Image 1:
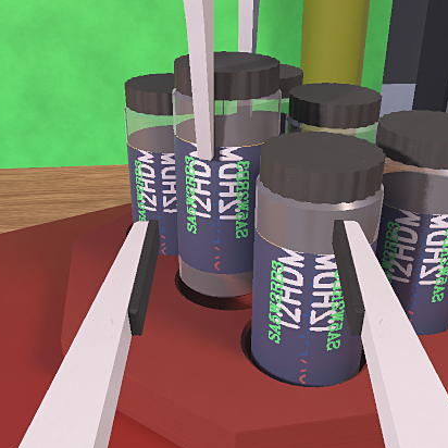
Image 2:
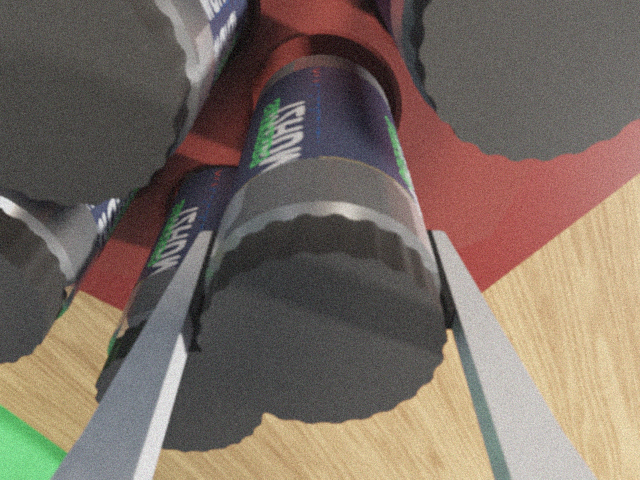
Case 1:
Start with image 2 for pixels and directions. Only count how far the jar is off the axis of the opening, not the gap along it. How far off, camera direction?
2.4 mm too far from the camera.
